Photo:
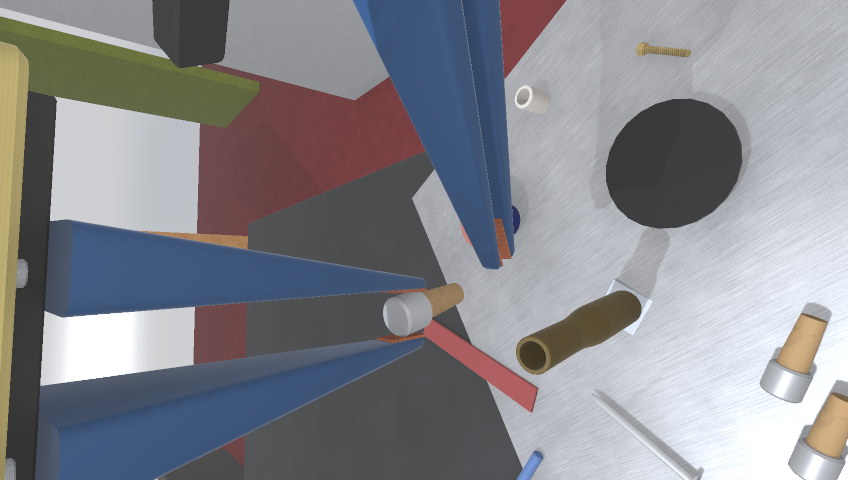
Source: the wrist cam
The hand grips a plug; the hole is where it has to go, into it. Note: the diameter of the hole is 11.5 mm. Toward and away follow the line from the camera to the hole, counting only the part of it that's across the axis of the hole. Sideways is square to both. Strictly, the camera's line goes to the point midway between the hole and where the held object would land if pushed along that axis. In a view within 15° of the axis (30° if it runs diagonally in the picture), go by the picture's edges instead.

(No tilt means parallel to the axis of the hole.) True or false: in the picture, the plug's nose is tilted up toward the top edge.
True
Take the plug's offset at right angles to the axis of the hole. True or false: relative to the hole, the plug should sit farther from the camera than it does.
False
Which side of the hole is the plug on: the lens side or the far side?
the far side
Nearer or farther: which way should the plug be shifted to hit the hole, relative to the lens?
Nearer
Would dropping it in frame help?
Yes
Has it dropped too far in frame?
No
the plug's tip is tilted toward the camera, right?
yes
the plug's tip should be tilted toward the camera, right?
no
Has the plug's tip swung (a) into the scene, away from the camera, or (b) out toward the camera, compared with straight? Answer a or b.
b
